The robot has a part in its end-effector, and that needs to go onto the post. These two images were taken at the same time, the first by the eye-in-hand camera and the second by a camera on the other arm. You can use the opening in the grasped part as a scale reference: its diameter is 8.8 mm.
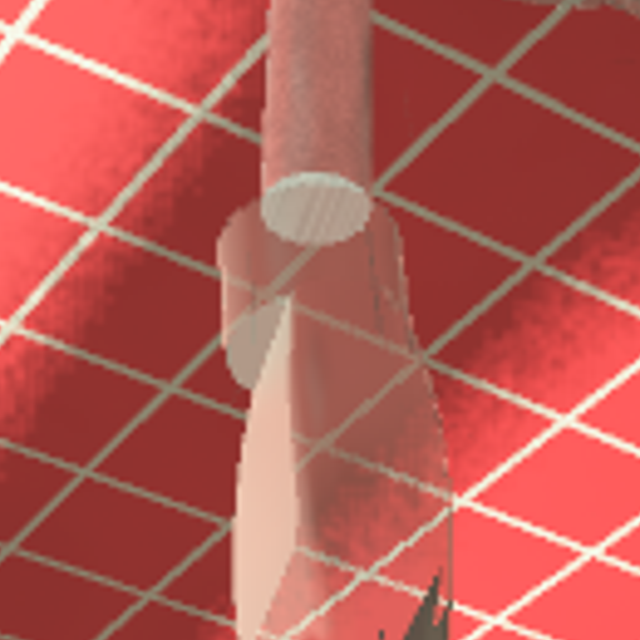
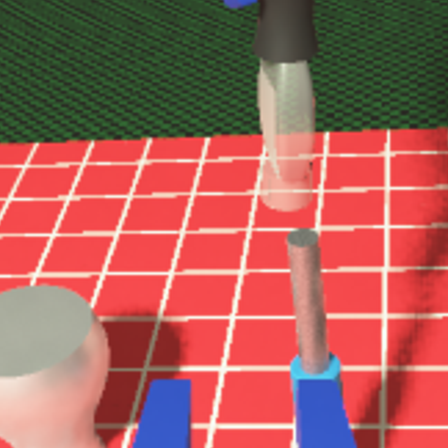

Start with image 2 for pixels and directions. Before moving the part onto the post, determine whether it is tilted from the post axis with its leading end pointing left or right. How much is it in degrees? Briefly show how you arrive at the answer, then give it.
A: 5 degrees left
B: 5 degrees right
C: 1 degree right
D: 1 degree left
Leading end at (287, 198)
50 mm back along its center line: (285, 13)
If it were straight, that would be at (268, 18)
The difference has a component of 18.0 px right
At about 4.37 px/mm, that's 18.0 / 4.37 = 4.1 mm
Its back end leans asin(4.1 / 50) = 5° that way, so its leading end points left
Answer: A
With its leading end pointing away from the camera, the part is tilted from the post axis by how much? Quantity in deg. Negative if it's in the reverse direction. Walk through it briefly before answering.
Leading end at (287, 198)
50 mm back along its center line: (285, 13)
If it were straight, that would be at (268, 18)
The difference has a component of 3.6 px farther from the camera
At about 1.83 px/mm, that's 3.6 / 1.83 = 2.0 mm
Its back end leans asin(2.0 / 50) = 2° that way, so its leading end points closer to the camera
Answer: -2
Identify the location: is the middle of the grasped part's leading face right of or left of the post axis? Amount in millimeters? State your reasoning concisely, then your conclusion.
Leading end at (287, 198), post at (302, 237)
Gap along the axis ≈ 8.6 mm
Pushed straight on, it lands at (290, 225)
Its miss has a component of 11.5 px left
Scale that way ≈ 3.88 px/mm
Offset = 11.5 / 3.88 = 3.0 mm
Answer: 3.0 mm left
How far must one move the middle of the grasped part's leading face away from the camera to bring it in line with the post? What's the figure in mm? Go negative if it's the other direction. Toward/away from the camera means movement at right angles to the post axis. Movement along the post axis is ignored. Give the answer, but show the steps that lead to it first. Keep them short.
Image 2: leading end at (287, 198), post at (302, 237)
Image 1: leading end at (309, 242), post at (315, 209)
Let g be the gap along the axis, d the offset away from image 2's camera, and s the offset to the right in image 2
s ≈ -3.0 mm
In image 2 it looks 10.3 mm out along the axis: 0.81 g + 0.58 d = 10.3
In image 1 it looks 2.3 mm out along the axis: 0.75 g - 0.6 d + 0.27 s = 2.3
Solving: g = 8.7 mm, d = 5.7 mm
Answer: -5.7
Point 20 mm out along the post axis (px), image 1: (310, 423)
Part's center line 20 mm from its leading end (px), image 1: (330, 472)
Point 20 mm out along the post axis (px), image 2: (296, 171)
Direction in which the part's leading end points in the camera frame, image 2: [0.03, 0.82, 0.57]
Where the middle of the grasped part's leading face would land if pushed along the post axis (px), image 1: (311, 152)
